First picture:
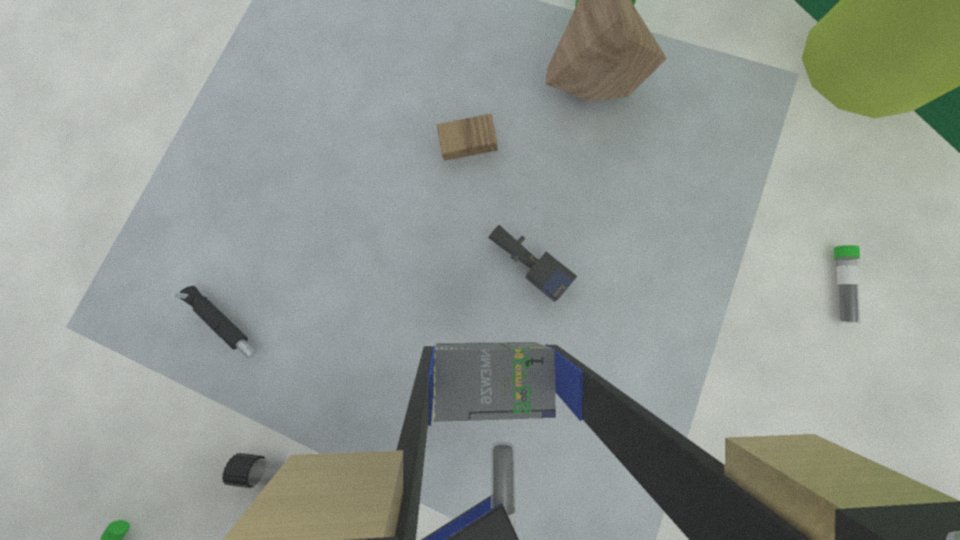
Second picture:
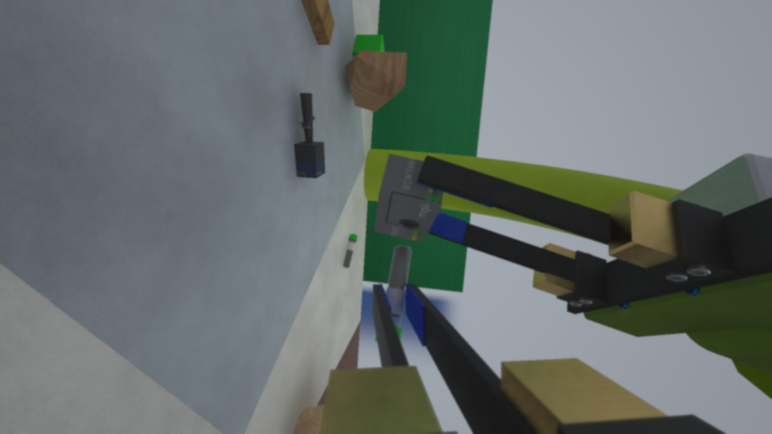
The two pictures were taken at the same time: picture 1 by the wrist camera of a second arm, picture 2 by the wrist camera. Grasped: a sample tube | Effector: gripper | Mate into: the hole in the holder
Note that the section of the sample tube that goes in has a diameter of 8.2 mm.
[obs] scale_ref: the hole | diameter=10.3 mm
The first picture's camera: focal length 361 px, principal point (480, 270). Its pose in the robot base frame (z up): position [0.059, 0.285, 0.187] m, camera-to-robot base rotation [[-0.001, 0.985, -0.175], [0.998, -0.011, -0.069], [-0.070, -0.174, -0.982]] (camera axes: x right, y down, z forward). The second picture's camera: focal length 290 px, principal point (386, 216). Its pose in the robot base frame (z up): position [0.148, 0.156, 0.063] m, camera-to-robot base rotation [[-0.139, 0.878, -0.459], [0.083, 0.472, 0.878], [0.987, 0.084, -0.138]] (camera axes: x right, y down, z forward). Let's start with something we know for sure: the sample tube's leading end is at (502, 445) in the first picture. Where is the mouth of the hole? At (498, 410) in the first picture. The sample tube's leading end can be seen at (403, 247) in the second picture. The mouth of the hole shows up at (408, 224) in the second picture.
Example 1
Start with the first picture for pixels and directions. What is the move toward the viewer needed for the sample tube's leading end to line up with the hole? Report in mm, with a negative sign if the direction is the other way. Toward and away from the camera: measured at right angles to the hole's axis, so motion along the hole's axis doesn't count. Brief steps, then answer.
The first picture: tip at (502, 445), hole at (498, 410)
The second picture: tip at (403, 247), hole at (408, 224)
Let g be the gap along the axis, d the offset away from the first picture's camera, and s the offset to the right in the first picture
s ≈ 1.3 mm
In the first picture it looks 11.1 mm out along the axis: 0.97 g - 0.26 d = 11.1
In the second picture it looks -0.5 mm across the axis (right is positive): -1.0 d + 0.08 s = -0.5
Solving: g = 11.6 mm, d = 0.6 mm
Answer: +0.6
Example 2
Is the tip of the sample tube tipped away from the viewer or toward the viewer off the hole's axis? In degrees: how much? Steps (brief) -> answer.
Tip at (502, 445)
10 mm back along its center line: (503, 476)
If it were straight, that would be at (503, 475)
The difference has a component of 0.3 px toward the viewer
At about 1.33 px/mm, that's 0.3 / 1.33 = 0.2 mm
Its rear end leans asin(0.2 / 10) = 1° that way, so its tip points away from the viewer
Answer: Away, 1 degree
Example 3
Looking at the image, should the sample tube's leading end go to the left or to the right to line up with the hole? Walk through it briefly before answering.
Tip at (502, 445), hole at (498, 410)
Gap along the axis ≈ 11.6 mm
Pushed straight in, it lands at (502, 410)
Its miss has a component of 3.7 px to the right
Scale that way ≈ 2.87 px/mm
Offset = 3.7 / 2.87 = 1.3 mm
Answer: Left
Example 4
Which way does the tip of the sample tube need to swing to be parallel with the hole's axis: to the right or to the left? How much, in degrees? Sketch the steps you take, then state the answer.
Tip at (502, 445)
10 mm back along its center line: (503, 476)
If it were straight, that would be at (503, 475)
The difference has a component of 0.1 px to the left
At about 2.93 px/mm, that's 0.1 / 2.93 = 0.0 mm
Its rear end leans asin(0.0 / 10) = 0° that way
Answer: 0 degrees
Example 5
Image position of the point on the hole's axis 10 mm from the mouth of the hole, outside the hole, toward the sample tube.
(499, 440)
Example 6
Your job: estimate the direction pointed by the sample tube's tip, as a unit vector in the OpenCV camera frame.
[0.00, -0.99, 0.13]
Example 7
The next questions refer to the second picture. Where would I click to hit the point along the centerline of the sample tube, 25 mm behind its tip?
(394, 301)
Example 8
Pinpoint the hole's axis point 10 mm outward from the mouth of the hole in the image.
(405, 243)
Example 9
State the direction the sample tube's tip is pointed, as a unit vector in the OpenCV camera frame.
[0.18, -0.87, 0.46]
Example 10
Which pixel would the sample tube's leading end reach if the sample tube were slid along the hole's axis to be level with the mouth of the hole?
(407, 225)
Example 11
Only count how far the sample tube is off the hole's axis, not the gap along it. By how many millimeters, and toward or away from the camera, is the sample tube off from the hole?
1.3 mm away from the camera.
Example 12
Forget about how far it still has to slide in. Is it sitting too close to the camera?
No
